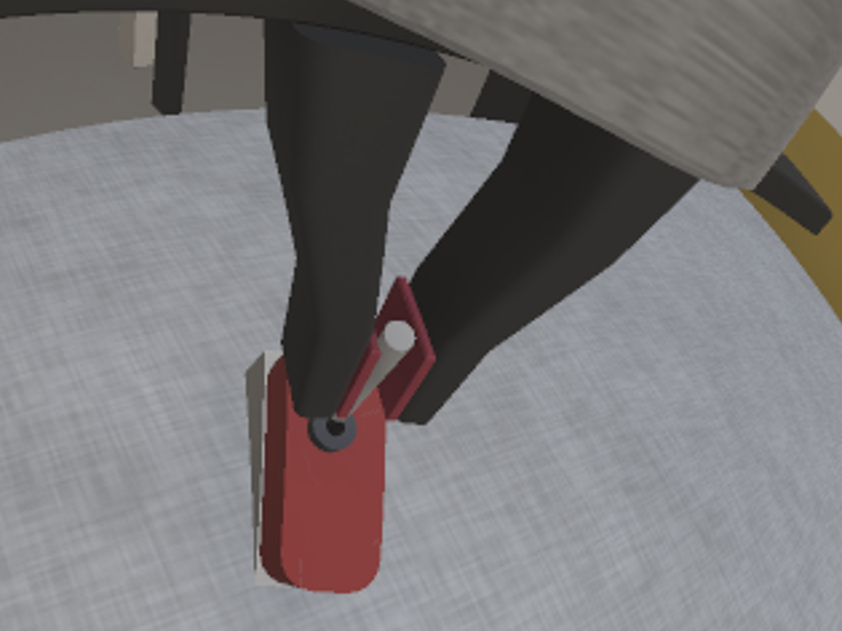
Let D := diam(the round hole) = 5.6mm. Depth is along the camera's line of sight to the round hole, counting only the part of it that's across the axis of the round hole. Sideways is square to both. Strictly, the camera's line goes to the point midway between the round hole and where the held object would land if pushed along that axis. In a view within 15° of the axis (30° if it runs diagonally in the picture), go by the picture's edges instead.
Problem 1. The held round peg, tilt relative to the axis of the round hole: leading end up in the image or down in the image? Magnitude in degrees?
down, 5°

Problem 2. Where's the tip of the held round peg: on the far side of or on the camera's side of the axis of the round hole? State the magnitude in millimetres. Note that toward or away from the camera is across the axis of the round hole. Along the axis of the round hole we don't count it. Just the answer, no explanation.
camera's side, 5.3 mm

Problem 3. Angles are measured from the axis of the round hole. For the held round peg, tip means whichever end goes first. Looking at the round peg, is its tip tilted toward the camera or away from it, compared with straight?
away

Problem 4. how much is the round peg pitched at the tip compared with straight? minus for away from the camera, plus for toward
-9°
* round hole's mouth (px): [335, 426]
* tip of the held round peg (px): [339, 411]
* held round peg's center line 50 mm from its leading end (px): [387, 350]
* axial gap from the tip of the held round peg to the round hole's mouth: 19.7 mm
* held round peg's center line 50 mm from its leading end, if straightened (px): [437, 356]
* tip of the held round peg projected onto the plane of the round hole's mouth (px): [315, 425]
